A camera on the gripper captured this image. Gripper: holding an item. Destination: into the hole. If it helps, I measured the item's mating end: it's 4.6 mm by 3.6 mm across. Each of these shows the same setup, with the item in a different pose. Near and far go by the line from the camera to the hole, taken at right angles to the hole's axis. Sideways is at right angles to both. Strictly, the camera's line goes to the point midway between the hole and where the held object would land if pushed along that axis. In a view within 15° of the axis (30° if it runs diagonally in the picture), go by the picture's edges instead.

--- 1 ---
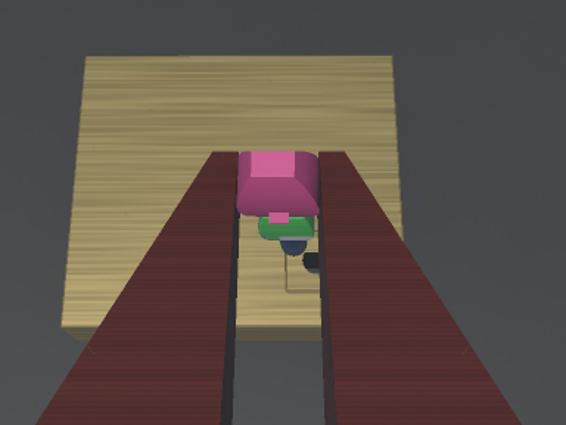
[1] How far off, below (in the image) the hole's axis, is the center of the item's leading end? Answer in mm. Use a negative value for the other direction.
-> -1.2

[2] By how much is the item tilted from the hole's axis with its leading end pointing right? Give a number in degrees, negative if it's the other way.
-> 4

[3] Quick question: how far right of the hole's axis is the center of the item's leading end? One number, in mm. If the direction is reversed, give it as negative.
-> -4.1

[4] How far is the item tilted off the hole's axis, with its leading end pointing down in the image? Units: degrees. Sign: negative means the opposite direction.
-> -3

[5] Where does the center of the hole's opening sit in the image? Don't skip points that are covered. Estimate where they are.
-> [316, 260]

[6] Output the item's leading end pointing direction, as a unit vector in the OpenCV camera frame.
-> [0.07, 0.34, 0.94]

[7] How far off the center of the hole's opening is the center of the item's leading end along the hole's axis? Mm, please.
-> Unclear when looking along the axis: about 0 to 15 mm. A side view would help.

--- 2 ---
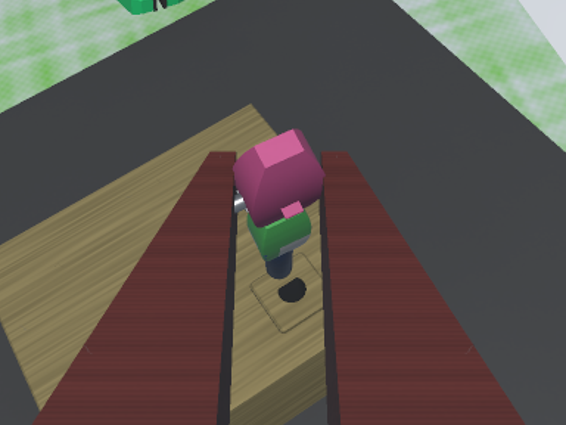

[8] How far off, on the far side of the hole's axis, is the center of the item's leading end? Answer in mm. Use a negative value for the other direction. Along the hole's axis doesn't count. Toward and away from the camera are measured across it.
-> 3.3

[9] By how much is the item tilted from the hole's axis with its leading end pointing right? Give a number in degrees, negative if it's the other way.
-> -5

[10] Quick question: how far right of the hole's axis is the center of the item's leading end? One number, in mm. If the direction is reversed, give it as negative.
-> -1.1

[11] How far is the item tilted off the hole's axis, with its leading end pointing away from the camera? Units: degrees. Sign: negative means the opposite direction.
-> 16

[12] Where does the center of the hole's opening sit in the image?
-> [291, 289]

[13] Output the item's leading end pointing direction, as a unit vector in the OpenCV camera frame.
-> [0.00, 0.45, 0.89]

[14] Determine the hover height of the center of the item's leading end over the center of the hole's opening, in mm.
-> 2.9 mm

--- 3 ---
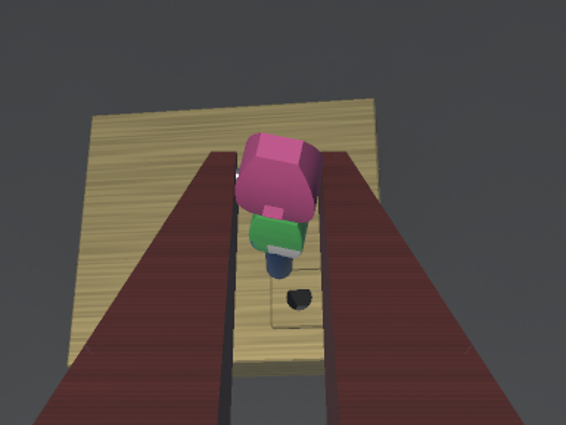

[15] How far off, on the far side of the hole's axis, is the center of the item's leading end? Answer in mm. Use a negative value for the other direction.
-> 1.1

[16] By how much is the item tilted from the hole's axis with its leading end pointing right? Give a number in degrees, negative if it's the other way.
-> -8

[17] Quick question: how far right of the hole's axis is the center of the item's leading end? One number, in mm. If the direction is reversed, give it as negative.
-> -0.6

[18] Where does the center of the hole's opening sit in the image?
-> [299, 297]

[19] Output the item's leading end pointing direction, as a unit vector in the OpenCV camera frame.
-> [0.00, 0.45, 0.89]

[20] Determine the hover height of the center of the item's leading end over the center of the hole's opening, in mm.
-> 19.6 mm

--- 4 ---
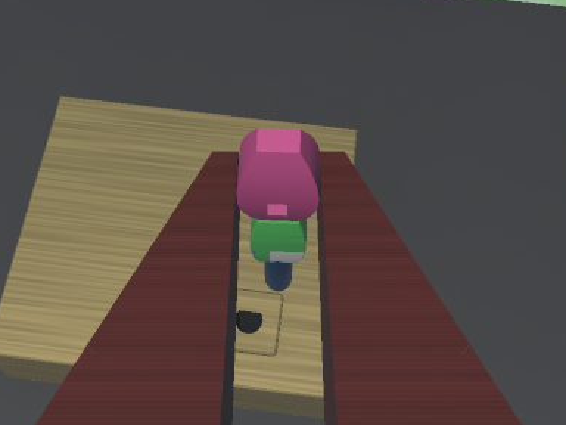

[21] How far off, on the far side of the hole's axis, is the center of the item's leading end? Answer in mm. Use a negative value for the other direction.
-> 3.6

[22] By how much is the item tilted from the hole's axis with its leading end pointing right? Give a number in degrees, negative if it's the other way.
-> 0

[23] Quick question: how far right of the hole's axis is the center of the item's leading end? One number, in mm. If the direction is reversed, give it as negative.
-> 5.3

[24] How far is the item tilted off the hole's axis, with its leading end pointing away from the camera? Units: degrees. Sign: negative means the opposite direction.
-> 0

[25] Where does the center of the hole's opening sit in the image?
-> [248, 319]

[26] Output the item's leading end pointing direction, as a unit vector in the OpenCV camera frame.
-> [0.00, 0.51, 0.86]

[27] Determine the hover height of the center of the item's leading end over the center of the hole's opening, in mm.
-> 11.2 mm

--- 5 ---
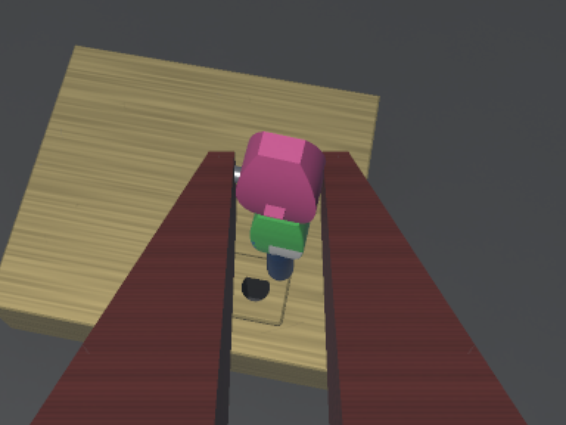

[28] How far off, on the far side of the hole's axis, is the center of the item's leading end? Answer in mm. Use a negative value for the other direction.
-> 2.2

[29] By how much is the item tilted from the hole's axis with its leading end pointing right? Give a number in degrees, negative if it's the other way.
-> 0

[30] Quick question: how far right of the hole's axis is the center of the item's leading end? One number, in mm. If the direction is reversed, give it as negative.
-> 4.3

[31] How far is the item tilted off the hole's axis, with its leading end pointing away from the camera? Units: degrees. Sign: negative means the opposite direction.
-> 0

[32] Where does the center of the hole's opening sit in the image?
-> [255, 287]

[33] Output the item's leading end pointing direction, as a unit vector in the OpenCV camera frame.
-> [0.00, 0.46, 0.89]

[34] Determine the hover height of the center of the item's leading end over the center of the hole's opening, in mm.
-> 3.4 mm

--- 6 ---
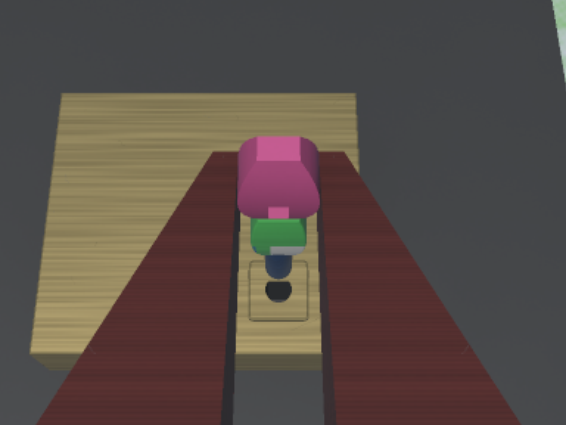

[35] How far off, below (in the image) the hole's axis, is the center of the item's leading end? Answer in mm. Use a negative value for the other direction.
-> 0.0

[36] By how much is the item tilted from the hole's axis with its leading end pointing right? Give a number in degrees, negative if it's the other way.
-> 0

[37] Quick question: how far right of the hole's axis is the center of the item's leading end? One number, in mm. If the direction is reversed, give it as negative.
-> 0.0

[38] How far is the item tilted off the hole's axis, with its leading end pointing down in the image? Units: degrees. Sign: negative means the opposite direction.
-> 0

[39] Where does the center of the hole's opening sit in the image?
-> [278, 289]

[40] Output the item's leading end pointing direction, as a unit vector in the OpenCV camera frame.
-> [0.00, 0.45, 0.89]

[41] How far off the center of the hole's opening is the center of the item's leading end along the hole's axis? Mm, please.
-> Unclear when looking along the axis: about 5 to 23 mm. A side view would help.

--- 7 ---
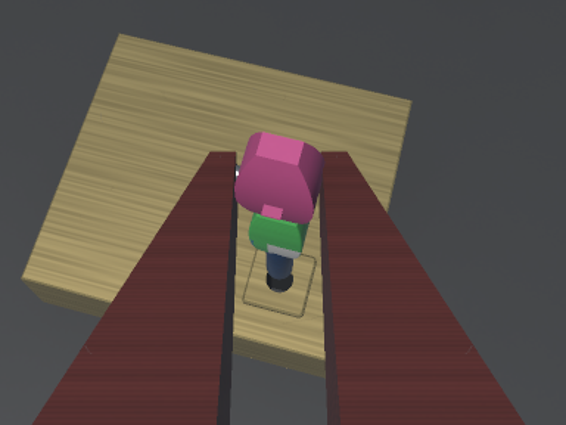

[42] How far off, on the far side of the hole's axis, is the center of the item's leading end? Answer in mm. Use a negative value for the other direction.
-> 0.1

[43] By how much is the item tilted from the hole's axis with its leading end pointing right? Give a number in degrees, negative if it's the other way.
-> 0

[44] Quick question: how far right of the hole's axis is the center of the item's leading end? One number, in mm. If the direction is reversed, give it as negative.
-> 0.0

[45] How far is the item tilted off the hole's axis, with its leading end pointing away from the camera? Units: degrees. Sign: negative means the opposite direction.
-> 0

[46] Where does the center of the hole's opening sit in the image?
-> [279, 278]

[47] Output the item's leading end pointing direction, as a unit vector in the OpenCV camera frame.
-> [0.00, 0.45, 0.89]

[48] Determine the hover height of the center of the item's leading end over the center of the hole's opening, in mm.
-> 7.6 mm

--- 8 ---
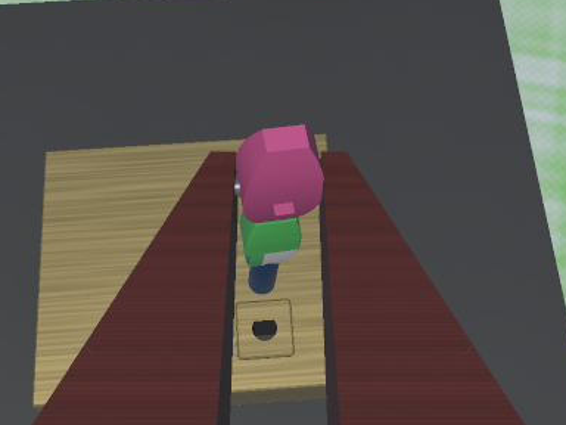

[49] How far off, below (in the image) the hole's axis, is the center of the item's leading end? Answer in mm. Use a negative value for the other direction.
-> -1.4

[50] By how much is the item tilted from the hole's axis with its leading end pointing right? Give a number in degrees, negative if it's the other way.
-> -4

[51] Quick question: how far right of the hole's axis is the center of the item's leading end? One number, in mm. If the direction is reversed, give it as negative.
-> -0.1

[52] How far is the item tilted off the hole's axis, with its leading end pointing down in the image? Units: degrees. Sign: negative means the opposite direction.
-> 5

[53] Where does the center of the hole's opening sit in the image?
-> [264, 328]

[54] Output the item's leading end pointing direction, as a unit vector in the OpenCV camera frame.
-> [-0.07, 0.52, 0.85]

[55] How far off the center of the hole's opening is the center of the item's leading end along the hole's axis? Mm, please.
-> Unclear when looking along the axis: about 18 to 37 mm. A side view would help.
